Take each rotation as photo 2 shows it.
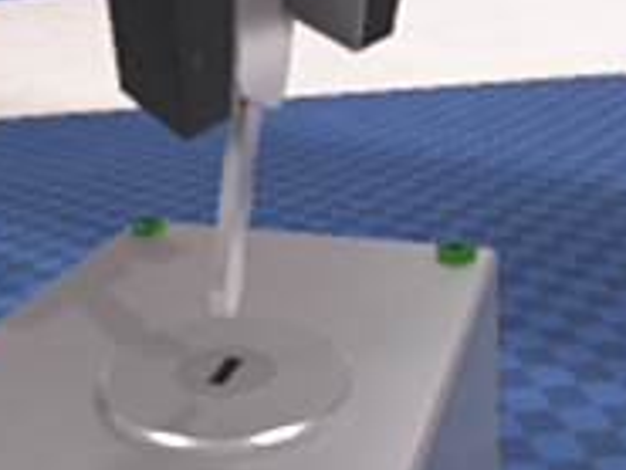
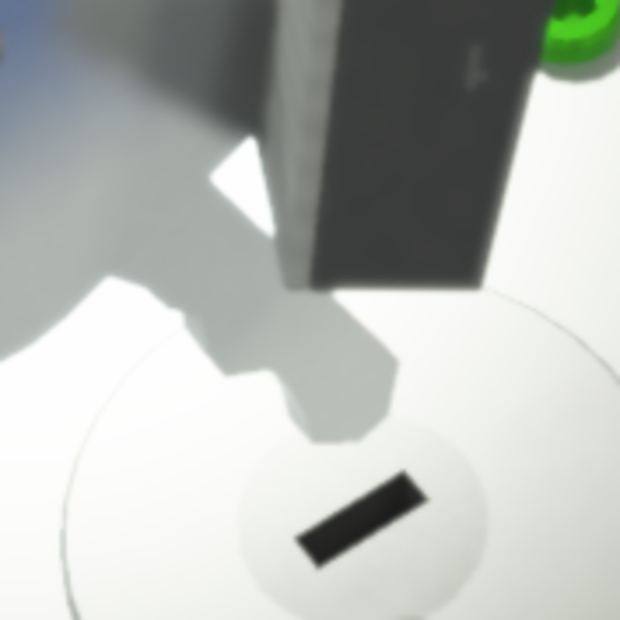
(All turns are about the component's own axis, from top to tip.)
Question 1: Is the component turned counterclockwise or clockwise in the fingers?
Counterclockwise

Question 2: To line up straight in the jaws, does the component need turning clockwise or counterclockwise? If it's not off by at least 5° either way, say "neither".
Clockwise
